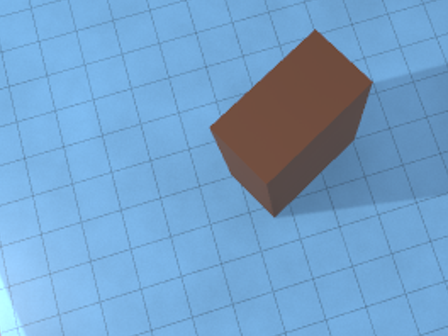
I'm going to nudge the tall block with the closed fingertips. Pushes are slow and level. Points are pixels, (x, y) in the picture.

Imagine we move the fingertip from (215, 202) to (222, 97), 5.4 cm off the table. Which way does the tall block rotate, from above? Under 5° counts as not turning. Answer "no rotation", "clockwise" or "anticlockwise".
clockwise

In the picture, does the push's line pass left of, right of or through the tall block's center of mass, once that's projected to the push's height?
Left of it

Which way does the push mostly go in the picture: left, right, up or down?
up
